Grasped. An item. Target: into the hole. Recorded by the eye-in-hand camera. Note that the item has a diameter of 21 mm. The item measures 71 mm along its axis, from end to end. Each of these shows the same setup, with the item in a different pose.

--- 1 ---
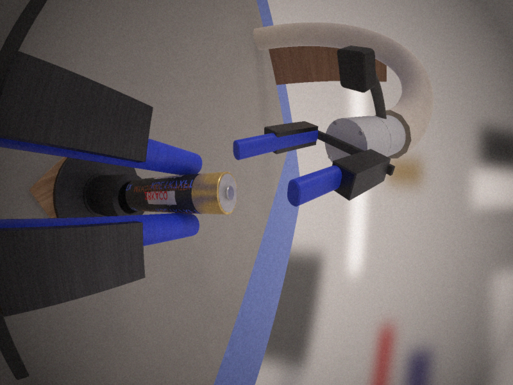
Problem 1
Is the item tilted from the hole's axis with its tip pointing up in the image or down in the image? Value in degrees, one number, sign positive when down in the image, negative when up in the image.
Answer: +3
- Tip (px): [137, 195]
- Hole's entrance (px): [131, 197]
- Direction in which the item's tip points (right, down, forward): [-0.94, 0.03, 0.35]

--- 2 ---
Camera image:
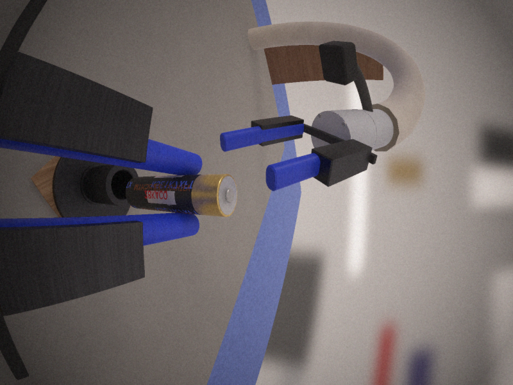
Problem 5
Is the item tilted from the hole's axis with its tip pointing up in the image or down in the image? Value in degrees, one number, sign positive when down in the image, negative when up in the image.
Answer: 0
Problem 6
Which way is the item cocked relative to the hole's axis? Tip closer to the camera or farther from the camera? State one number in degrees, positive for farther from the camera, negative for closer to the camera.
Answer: 0
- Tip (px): [137, 192]
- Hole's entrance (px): [123, 184]
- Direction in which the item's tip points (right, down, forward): [-0.94, -0.02, 0.35]
